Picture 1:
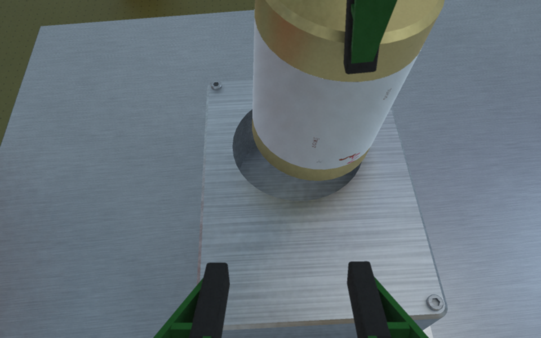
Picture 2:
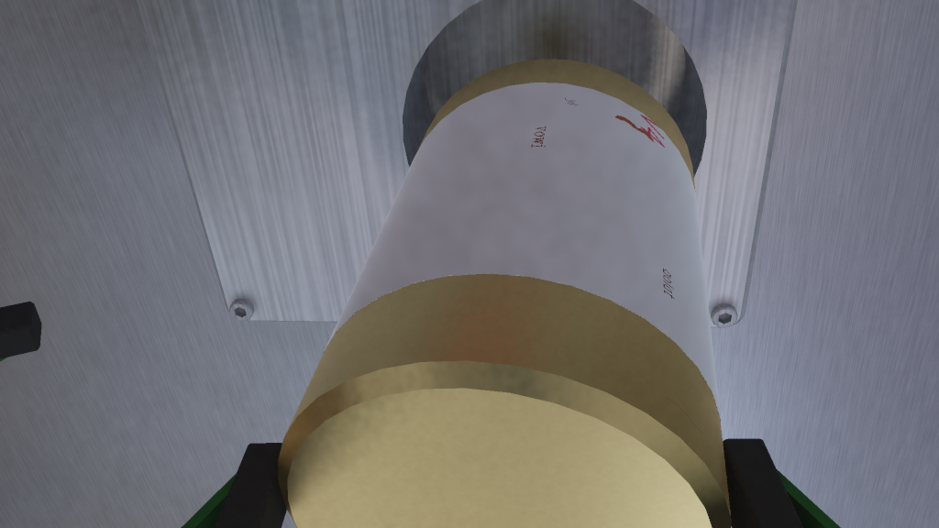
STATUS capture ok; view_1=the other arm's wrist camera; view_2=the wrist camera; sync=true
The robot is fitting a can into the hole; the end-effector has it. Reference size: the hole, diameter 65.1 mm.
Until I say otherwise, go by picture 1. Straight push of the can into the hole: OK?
Not yet. Swing the can's back end 5° to the left and 4° further from the camera, pivoting on its leading end. Shift the can 6 mm to the left. Then slide it straight in.
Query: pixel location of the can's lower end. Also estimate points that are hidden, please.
[311, 129]
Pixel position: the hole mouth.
[297, 143]
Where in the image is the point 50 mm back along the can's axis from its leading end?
[330, 53]
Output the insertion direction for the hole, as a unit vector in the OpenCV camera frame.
[0.02, 0.54, 0.84]
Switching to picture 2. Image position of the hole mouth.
[551, 138]
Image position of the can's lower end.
[552, 184]
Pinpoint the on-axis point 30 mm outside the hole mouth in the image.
[548, 204]
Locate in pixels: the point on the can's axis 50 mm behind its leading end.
[524, 348]
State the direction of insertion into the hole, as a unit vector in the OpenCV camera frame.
[0.10, -0.55, 0.83]
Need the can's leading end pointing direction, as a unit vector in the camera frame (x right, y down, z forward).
[0.17, -0.60, 0.78]
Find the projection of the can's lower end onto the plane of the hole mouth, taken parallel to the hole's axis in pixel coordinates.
[552, 164]
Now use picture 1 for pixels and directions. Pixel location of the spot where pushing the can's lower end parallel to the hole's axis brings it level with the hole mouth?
[310, 141]
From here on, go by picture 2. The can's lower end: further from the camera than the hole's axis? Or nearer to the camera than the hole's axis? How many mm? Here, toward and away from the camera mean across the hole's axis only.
Further, 6 mm
